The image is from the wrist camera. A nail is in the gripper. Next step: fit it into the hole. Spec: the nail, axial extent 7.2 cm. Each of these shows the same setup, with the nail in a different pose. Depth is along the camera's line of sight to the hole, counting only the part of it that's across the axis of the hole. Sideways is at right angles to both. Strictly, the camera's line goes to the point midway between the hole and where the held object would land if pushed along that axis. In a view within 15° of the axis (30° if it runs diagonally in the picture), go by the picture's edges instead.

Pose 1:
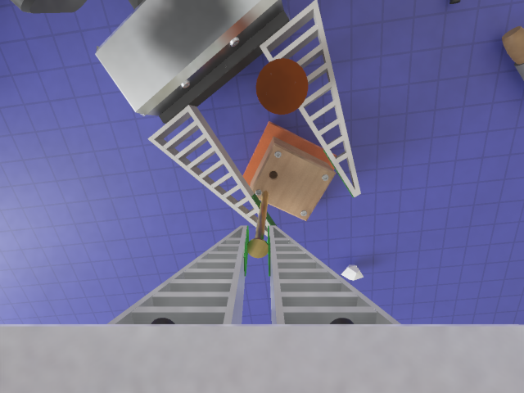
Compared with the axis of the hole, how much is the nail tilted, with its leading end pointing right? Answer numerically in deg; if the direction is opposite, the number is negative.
2.5

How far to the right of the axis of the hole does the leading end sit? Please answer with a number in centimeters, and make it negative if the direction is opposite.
-0.52

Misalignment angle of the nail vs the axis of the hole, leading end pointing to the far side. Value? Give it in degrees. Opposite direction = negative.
-0.1

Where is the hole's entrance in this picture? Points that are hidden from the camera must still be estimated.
(273,175)

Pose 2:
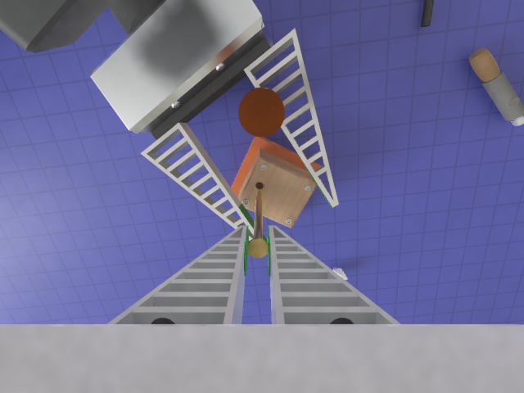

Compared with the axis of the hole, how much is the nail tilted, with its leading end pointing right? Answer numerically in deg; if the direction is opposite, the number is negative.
0.0

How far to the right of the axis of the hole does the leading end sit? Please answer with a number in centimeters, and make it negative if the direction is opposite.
0.00

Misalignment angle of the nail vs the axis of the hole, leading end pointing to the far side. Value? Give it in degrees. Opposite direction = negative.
0.0

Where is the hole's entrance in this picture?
(259,186)

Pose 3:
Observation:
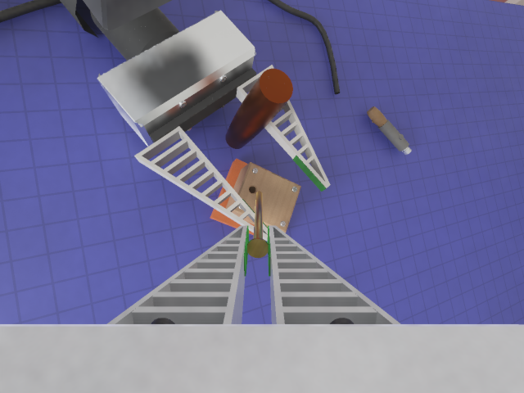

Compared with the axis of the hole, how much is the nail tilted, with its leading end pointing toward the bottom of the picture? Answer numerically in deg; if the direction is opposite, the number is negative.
-17.8

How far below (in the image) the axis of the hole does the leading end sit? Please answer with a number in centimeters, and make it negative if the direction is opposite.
0.28

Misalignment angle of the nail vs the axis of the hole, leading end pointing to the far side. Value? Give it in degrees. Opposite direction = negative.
29.2

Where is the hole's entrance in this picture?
(252,189)

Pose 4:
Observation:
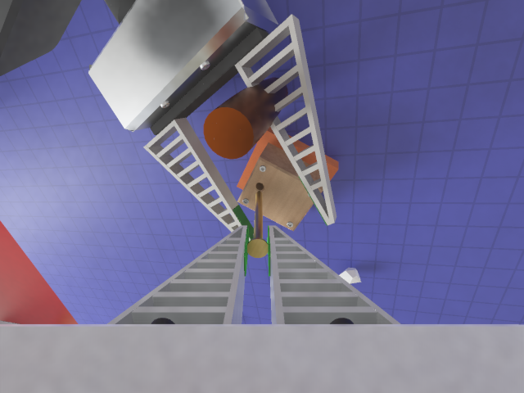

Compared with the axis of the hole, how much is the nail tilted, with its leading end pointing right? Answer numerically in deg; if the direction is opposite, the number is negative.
-8.1

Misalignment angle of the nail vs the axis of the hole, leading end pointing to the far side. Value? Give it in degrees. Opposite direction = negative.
14.3

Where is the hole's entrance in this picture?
(259,187)

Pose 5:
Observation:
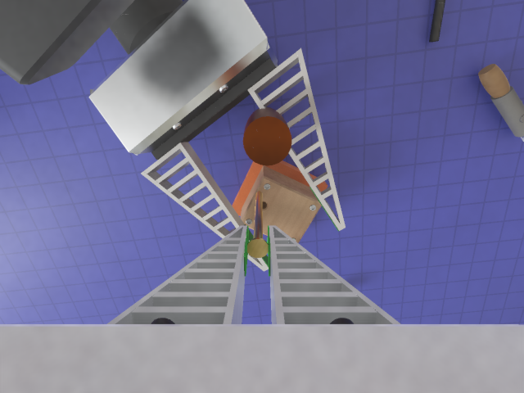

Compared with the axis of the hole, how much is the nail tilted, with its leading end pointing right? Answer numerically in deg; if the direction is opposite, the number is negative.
0.0

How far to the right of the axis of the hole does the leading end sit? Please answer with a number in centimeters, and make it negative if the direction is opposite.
-0.27

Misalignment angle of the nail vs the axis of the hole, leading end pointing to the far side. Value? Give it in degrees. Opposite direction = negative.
0.0

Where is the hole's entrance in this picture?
(263,205)

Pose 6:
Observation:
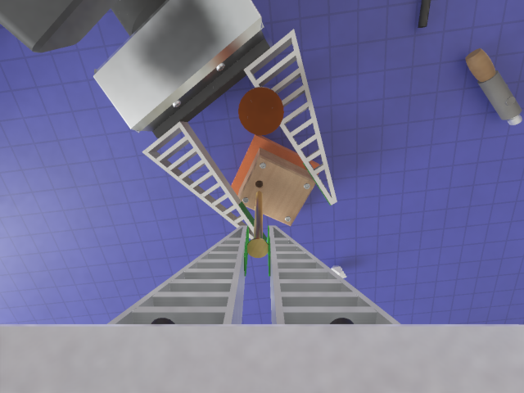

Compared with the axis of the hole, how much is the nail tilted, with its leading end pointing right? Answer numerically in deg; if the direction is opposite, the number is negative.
0.0

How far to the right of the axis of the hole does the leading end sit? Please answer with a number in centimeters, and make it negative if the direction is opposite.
0.03

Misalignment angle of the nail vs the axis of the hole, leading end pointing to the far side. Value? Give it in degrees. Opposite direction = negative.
-0.1

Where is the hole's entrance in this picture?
(259,184)

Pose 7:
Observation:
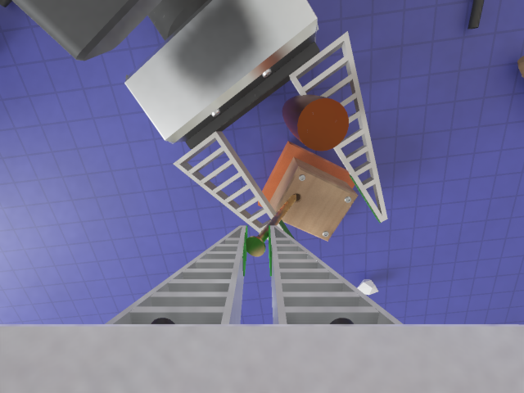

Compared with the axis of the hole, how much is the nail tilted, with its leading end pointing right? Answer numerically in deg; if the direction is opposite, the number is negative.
19.3

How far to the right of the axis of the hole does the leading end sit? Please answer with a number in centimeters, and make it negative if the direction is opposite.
0.00

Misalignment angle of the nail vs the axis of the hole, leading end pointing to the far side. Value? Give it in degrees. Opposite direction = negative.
8.8

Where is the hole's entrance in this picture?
(296,197)

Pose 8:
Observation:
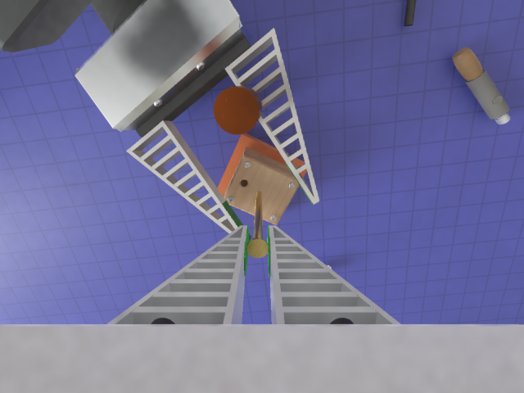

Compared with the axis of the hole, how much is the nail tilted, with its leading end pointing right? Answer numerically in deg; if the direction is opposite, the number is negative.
-0.4

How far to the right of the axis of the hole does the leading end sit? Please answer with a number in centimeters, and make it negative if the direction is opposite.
1.15

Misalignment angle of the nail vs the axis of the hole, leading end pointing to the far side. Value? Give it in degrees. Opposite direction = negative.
0.2

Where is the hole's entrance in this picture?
(244,183)
